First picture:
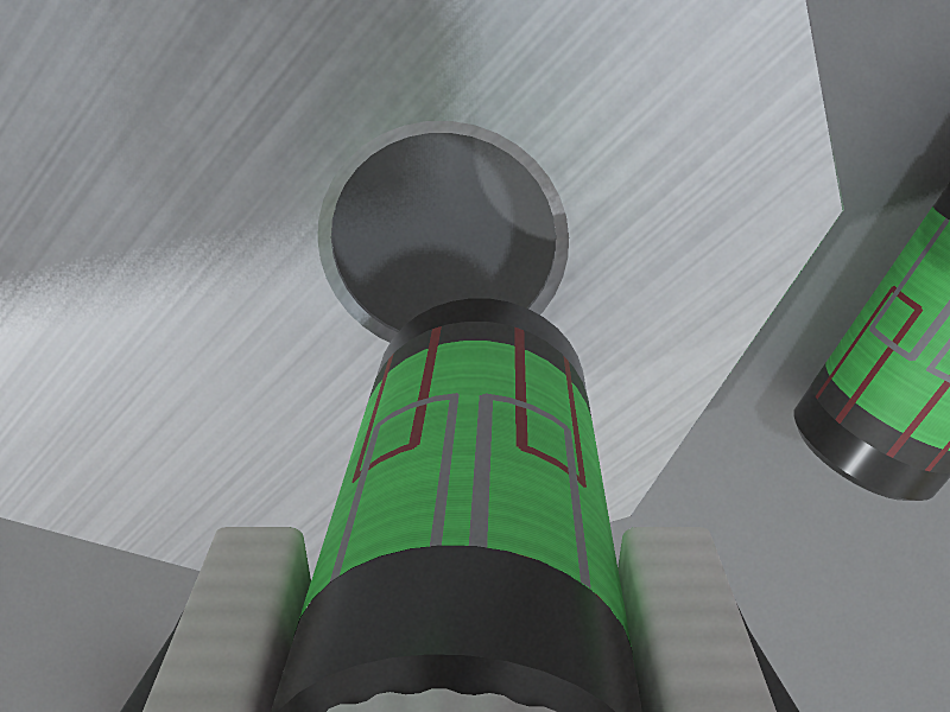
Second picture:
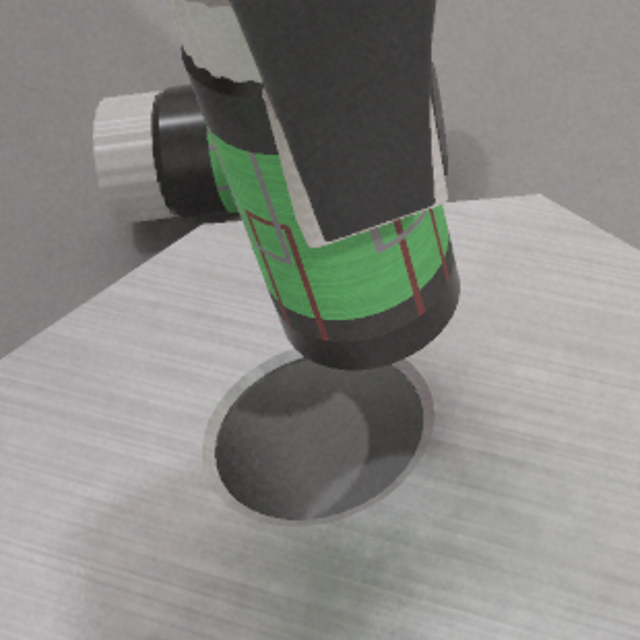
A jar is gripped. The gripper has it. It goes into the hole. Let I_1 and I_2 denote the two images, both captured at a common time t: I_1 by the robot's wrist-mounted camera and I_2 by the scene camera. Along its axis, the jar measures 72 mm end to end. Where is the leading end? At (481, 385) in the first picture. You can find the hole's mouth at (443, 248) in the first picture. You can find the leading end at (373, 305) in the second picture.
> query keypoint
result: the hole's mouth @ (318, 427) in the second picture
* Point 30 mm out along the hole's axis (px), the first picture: (431, 349)
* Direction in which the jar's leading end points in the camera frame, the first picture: [0.04, -0.48, 0.87]
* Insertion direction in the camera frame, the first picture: [0.01, -0.52, 0.85]
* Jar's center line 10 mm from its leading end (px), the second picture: (360, 264)
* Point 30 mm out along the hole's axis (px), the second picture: (280, 300)
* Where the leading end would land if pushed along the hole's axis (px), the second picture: (389, 371)
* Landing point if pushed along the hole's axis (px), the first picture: (481, 330)
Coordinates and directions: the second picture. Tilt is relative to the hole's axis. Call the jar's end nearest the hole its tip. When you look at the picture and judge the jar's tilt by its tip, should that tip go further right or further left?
The tip should go further left.
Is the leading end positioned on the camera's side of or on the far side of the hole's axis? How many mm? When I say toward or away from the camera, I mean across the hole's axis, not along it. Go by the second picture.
Far side, 7.3 mm
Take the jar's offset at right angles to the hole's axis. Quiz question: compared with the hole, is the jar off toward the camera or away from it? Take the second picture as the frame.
Away from it
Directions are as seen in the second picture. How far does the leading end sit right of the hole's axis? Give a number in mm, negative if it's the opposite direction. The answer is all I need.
13.5
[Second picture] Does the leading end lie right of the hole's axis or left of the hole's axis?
Right
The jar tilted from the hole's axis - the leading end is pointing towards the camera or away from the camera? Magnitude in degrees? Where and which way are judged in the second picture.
Away, 2 deg
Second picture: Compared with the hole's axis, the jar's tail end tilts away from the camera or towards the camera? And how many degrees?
Towards, 2 deg
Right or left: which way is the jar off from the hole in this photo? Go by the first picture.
It's off to the right.
